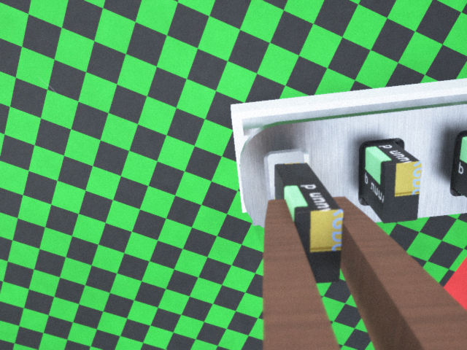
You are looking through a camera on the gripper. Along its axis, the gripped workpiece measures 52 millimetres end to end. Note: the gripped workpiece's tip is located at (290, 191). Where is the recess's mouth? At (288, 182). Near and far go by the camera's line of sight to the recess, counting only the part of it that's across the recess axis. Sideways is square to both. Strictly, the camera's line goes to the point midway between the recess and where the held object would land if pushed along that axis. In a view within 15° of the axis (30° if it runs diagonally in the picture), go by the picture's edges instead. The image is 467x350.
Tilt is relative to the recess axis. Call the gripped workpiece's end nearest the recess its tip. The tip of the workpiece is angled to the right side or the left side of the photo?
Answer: It is angled to the left side.
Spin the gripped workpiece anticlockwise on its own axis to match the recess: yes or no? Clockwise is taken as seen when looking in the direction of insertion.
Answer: yes
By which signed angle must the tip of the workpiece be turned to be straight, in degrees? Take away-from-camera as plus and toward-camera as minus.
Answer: -2°
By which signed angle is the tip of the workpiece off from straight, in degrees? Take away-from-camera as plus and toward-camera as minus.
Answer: +2°
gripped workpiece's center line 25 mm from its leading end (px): (302, 214)
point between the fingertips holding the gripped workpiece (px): (305, 214)
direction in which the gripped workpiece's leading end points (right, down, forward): [-0.04, -0.33, 0.94]
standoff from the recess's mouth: 9 mm
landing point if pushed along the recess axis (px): (288, 183)
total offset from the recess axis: 1 mm
